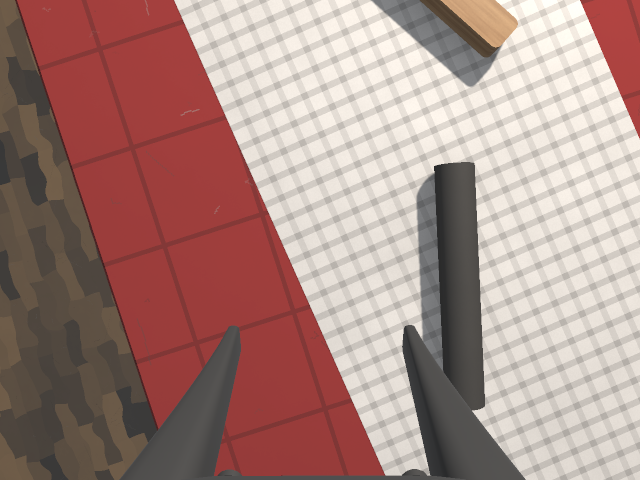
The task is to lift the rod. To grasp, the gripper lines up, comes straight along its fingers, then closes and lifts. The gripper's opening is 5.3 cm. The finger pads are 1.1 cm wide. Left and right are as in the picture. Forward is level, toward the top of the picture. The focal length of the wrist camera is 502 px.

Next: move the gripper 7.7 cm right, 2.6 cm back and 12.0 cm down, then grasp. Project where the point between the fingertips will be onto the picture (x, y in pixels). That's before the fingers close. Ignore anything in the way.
(457, 338)

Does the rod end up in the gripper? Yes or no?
Yes
